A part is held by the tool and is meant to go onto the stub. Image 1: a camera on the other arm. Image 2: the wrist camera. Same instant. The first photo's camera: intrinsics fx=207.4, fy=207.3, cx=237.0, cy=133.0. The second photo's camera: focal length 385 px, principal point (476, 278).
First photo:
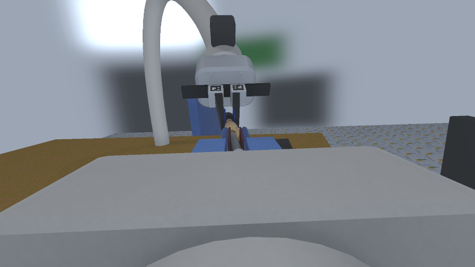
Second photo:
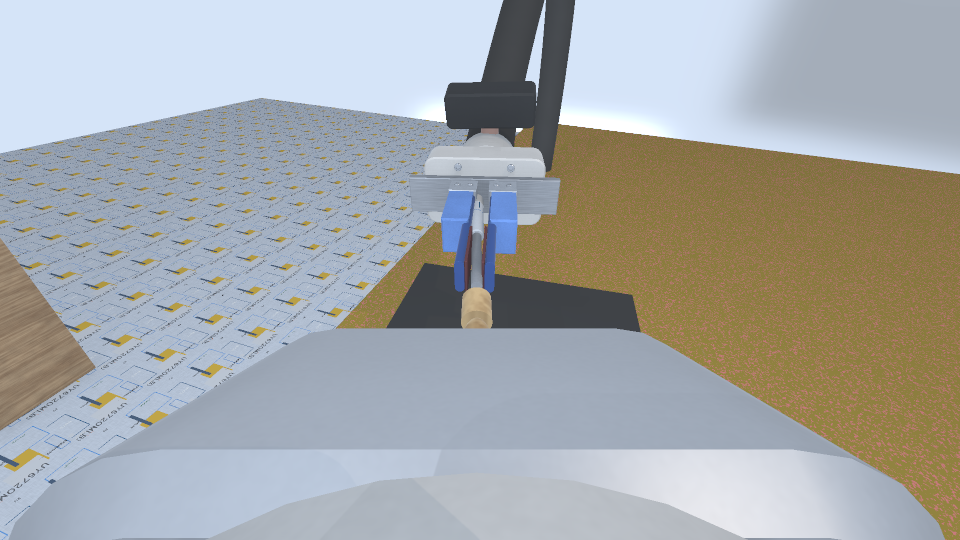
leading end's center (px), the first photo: (232, 132)
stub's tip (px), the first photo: (233, 135)
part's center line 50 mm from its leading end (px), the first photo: (229, 122)
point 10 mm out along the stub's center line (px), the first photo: (232, 132)
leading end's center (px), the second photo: (476, 298)
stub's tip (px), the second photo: (476, 286)
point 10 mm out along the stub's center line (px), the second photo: (476, 300)
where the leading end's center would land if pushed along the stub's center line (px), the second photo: (476, 286)
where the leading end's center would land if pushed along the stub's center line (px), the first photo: (233, 135)
